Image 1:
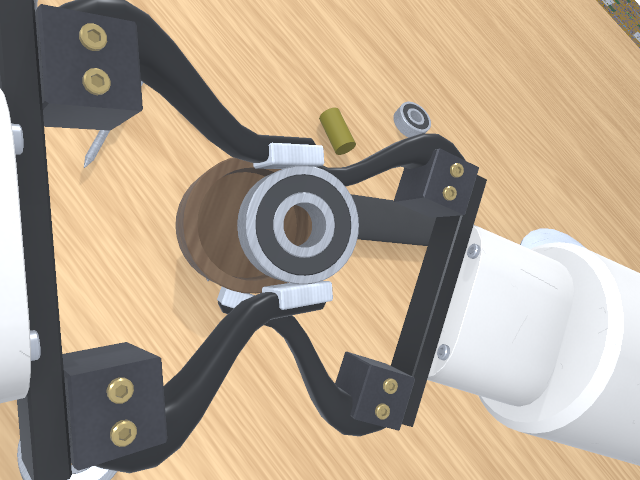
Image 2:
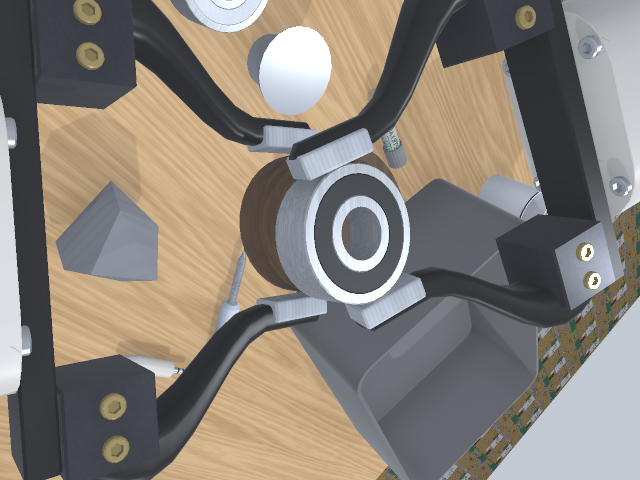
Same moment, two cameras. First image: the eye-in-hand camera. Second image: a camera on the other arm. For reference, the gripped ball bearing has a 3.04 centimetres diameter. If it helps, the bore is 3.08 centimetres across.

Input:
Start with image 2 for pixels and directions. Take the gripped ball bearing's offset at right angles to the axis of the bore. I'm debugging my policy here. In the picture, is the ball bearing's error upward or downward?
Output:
Downward

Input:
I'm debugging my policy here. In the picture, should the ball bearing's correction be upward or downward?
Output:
Upward

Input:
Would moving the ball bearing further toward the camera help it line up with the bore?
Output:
No

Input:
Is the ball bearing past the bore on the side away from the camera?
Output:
No
